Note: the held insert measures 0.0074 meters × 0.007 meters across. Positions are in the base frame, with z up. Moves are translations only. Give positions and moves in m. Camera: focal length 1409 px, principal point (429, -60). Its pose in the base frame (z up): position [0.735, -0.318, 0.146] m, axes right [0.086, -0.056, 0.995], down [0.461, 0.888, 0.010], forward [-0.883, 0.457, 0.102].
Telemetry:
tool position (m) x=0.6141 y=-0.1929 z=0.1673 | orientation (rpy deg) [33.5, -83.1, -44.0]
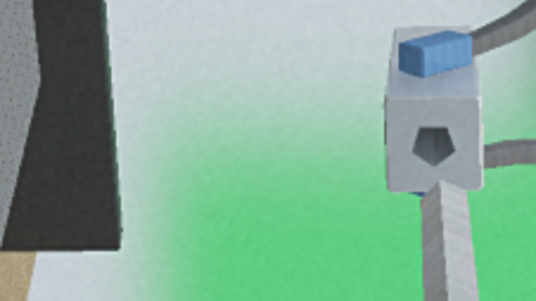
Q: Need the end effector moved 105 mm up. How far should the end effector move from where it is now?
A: x=0.0000 y=0.0000 z=0.1050
